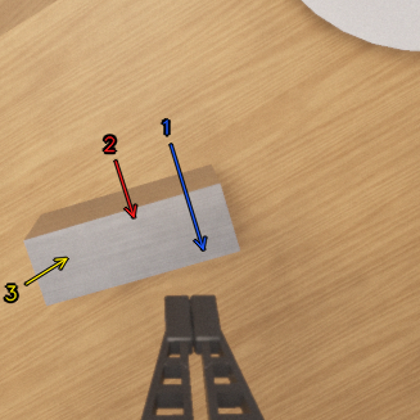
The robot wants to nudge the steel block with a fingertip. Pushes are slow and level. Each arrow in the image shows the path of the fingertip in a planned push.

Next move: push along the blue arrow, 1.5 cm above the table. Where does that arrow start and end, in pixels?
From [171, 144] to [203, 248]

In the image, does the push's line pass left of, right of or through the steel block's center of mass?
Right of it

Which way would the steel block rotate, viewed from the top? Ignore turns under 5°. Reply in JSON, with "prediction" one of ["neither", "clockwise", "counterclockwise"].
{"prediction": "clockwise"}
